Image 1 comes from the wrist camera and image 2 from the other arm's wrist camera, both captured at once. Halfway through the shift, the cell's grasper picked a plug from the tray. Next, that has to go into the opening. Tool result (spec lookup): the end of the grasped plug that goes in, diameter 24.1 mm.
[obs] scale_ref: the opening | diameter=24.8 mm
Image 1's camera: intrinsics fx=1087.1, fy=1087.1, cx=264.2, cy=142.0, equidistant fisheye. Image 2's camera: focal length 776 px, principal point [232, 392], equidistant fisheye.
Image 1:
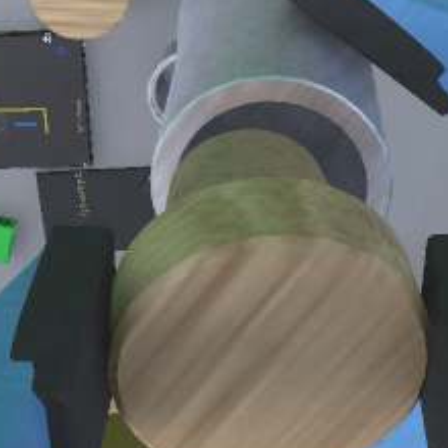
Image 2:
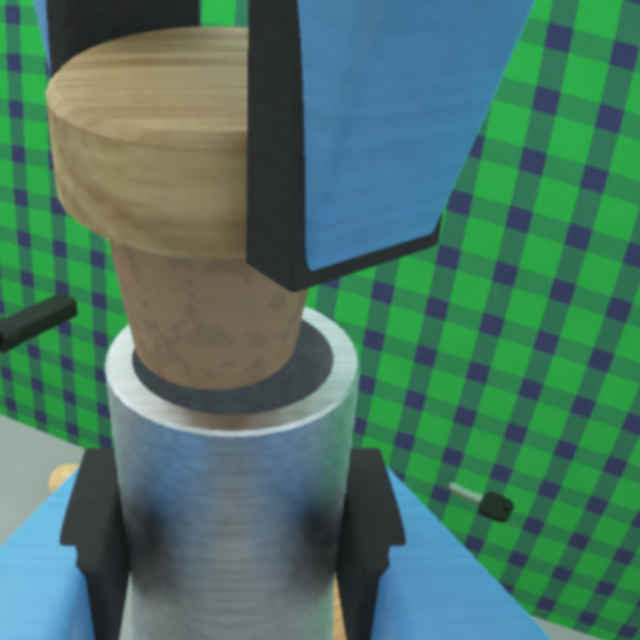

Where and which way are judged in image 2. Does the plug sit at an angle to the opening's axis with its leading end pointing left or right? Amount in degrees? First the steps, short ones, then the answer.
Leading end at [214, 334]
30 mm back along its center line: [214, 106]
If it were straight, that would be at [211, 95]
The difference has a component of 3.5 px right
At about 9.61 px/mm, that's 3.5 / 9.61 = 0.4 mm
Its tail end leans asin(0.4 / 30) = 1° that way, so its leading end points left
Answer: 1° left
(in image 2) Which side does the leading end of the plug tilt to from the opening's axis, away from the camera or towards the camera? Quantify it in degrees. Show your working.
Leading end at [214, 334]
30 mm back along its center line: [214, 106]
If it were straight, that would be at [211, 95]
The difference has a component of 8.8 px towards the camera
At about 2.35 px/mm, that's 8.8 / 2.35 = 3.7 mm
Its tail end leans asin(3.7 / 30) = 7° that way, so its leading end points away from the camera
Answer: 7° away
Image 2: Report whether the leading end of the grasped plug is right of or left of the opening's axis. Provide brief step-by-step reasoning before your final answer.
Leading end at [214, 334], opening at [232, 353]
Gap along the axis ≈ 1.4 mm
Pushed straight in, it lands at [214, 343]
Its miss has a component of 17.9 px left
Scale that way ≈ 8.08 px/mm
Offset = 17.9 / 8.08 = 2.2 mm
Answer: Left
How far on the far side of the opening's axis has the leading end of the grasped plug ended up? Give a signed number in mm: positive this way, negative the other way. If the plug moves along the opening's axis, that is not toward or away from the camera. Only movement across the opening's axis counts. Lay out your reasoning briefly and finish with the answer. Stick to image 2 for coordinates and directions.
Image 2: leading end at [214, 334], opening at [232, 353]
Image 1: leading end at [247, 198], opening at [271, 189]
Let g be the gap along the axis, d the offset away from image 2's camera, and s the offset to the right in image 2
s ≈ -2.2 mm
In image 2 it looks 2.4 mm out along the axis: 0.84 g + 0.55 d + 0.01 s = 2.4
In image 1 it looks -3.0 mm across the axis (right is positive): -0.83 d + 0.55 s = -3.0
Solving: g = 1.5 mm, d = 2.2 mm
Answer: +2.2
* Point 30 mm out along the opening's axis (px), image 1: [268, 326]
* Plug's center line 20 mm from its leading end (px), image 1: [261, 293]
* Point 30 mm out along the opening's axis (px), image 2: [232, 113]
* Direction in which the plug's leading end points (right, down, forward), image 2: [-0.01, 0.73, 0.68]
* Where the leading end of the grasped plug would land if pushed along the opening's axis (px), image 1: [247, 193]
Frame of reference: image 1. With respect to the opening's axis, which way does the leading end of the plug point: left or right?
Left
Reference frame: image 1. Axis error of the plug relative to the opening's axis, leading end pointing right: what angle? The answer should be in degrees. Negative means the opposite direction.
-6
